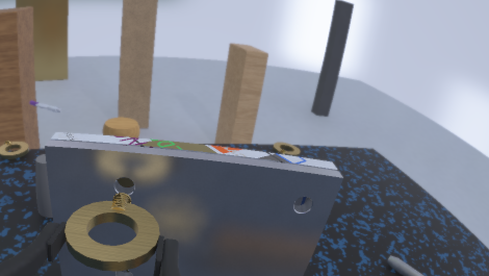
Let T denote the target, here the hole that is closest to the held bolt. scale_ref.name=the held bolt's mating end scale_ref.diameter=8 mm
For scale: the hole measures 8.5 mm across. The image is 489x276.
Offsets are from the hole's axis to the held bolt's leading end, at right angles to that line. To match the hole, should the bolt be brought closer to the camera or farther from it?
Closer

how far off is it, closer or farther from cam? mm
farther, 3.2 mm
